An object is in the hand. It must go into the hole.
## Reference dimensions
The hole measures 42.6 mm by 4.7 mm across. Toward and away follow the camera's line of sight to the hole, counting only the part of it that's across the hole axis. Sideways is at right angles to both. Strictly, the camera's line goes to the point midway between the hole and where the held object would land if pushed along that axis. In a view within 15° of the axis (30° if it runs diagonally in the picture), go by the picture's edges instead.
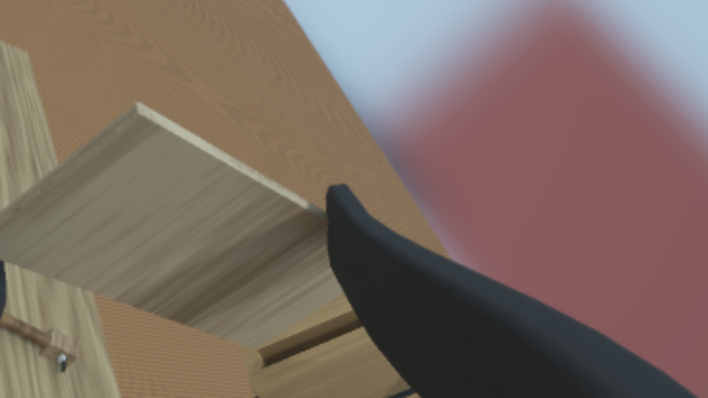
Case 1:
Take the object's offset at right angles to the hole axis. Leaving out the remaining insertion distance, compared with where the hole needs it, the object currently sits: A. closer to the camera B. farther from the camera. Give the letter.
B

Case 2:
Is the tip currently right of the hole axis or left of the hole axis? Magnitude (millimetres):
left, 2.0 mm

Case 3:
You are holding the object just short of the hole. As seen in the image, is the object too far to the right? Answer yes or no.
No

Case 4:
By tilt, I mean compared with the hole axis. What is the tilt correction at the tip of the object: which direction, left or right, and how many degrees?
Left, 22°

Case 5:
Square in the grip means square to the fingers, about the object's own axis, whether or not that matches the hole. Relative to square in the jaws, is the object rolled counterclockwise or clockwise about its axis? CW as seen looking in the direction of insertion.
counterclockwise

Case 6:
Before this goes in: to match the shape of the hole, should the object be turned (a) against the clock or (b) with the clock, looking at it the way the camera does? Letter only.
a

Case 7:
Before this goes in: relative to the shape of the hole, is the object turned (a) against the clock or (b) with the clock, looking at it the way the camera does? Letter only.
b

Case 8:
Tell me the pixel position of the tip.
(321, 301)

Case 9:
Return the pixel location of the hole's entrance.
(344, 324)

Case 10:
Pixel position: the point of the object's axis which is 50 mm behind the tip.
(166, 231)

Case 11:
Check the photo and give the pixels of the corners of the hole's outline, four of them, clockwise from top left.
(256, 350), (425, 279), (433, 297), (261, 369)

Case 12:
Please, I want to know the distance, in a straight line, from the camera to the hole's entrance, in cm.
19.3 cm

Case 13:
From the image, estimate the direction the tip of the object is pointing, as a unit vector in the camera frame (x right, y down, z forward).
[0.62, 0.47, 0.63]

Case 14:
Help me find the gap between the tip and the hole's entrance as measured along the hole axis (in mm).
10.4 mm

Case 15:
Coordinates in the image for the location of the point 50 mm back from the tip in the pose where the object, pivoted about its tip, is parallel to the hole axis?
(251, 176)

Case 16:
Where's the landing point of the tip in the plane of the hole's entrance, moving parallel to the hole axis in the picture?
(333, 321)
